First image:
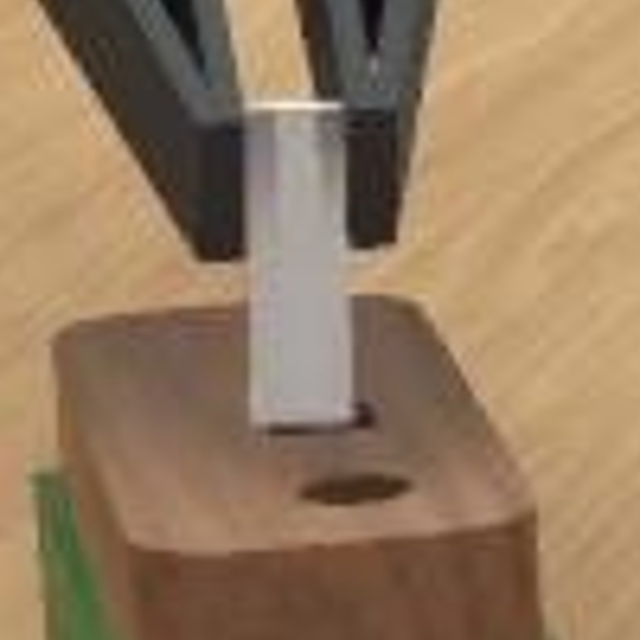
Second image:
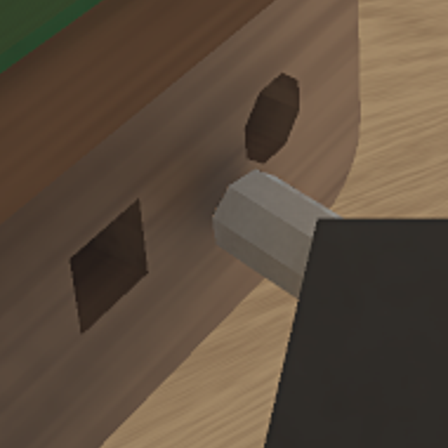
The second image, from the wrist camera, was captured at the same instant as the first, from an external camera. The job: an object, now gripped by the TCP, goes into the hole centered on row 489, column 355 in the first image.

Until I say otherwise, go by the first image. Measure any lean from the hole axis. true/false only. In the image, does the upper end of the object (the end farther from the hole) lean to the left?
false

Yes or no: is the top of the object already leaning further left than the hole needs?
no

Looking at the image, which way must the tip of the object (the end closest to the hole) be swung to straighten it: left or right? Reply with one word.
right

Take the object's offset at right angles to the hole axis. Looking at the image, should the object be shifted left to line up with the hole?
No

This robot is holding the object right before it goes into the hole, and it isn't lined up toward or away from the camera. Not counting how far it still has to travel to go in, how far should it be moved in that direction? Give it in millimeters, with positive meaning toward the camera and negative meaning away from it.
+9.7 mm

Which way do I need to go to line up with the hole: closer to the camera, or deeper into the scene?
Closer to the camera.

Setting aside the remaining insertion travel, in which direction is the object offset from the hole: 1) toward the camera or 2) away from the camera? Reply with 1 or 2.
2

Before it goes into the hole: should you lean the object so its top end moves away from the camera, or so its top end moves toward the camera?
toward

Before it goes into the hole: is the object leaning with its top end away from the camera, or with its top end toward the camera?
away

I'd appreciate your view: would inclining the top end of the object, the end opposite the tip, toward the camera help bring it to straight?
Yes
